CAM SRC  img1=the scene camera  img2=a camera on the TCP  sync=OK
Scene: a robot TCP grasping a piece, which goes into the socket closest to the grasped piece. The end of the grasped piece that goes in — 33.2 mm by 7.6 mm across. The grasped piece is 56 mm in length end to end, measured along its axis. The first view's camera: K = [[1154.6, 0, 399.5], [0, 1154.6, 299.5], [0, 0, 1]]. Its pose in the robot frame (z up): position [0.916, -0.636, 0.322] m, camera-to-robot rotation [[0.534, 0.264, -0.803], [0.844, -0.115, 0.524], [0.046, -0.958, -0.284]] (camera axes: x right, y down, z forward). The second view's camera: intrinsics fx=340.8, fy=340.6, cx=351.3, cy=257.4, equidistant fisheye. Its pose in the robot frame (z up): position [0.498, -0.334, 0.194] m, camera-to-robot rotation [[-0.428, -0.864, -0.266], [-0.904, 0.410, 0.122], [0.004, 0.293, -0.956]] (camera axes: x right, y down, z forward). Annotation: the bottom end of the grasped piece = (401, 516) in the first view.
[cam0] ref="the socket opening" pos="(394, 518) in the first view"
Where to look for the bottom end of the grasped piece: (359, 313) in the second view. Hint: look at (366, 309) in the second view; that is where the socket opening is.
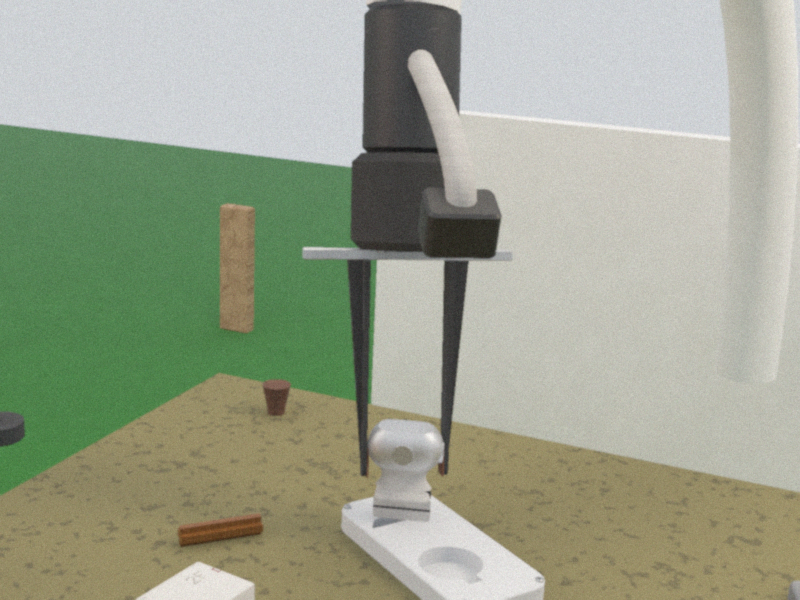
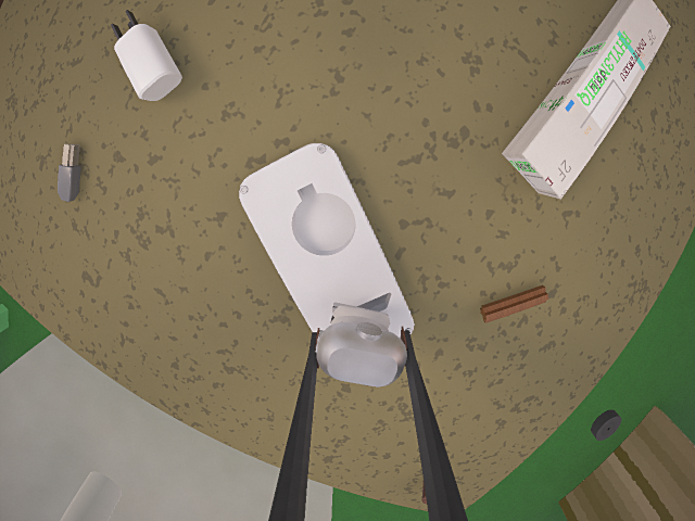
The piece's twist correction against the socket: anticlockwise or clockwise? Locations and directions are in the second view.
The twist correction is anticlockwise.
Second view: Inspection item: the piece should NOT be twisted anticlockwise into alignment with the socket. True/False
False
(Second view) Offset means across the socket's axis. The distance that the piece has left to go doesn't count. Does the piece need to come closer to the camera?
Yes.
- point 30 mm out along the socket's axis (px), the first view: (397, 471)
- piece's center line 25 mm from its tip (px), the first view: (403, 477)
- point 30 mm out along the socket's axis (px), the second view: (369, 335)
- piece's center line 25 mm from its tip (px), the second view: (360, 333)
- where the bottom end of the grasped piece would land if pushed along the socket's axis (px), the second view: (359, 312)
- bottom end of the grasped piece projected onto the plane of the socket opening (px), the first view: (401, 517)
